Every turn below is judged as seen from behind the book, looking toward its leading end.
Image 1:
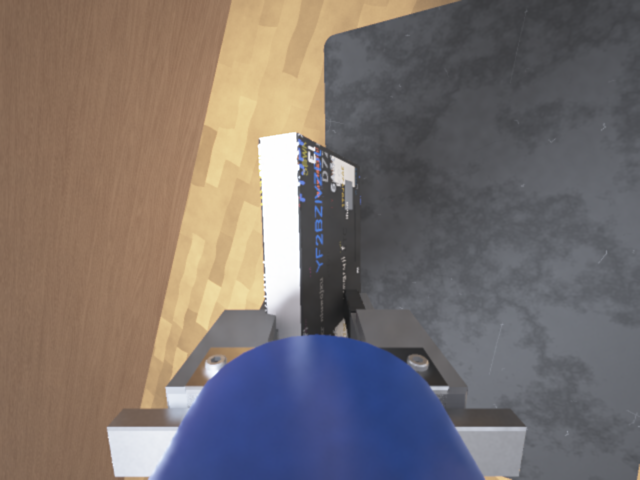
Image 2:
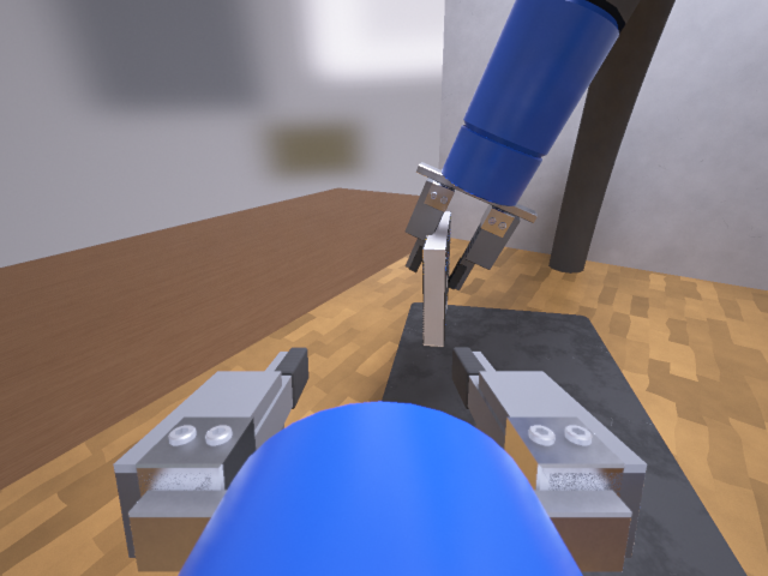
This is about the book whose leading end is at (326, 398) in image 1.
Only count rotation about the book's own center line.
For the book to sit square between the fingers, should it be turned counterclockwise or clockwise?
counterclockwise
